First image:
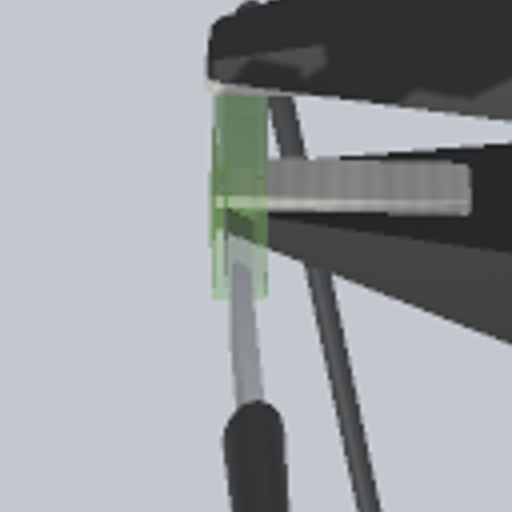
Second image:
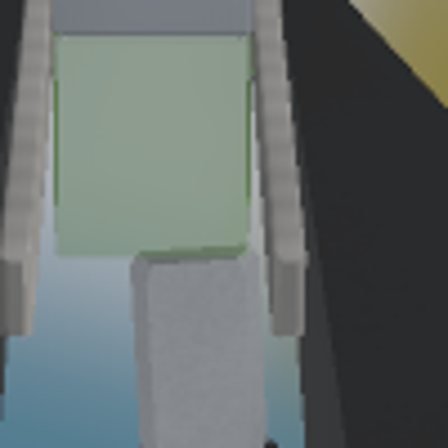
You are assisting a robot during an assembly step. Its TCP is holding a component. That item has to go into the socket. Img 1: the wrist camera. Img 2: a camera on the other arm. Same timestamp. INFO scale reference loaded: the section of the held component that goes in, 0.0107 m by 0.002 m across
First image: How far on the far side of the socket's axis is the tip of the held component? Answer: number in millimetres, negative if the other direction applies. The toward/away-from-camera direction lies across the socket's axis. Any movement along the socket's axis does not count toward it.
3.5
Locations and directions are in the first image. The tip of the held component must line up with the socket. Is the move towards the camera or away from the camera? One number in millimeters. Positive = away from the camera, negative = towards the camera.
-3.5
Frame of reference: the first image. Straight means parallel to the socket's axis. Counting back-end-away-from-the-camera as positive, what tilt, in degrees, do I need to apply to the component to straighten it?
-3 degrees
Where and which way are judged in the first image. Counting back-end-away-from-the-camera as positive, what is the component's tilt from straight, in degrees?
3 degrees
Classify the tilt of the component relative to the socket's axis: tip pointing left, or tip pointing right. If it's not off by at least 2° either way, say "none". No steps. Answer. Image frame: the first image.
left
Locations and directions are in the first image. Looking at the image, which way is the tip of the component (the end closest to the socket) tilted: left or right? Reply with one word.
left
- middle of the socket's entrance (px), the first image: (239, 249)
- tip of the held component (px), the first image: (239, 288)
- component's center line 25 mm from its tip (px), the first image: (259, 496)
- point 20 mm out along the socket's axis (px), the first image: (235, 401)
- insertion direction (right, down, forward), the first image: [-0.02, -0.60, 0.80]
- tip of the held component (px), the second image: (194, 255)
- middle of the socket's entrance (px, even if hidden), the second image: (152, 230)
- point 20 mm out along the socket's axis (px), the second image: (152, 428)
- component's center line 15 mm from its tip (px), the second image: (202, 415)
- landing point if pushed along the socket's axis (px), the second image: (194, 230)
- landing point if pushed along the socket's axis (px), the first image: (239, 272)
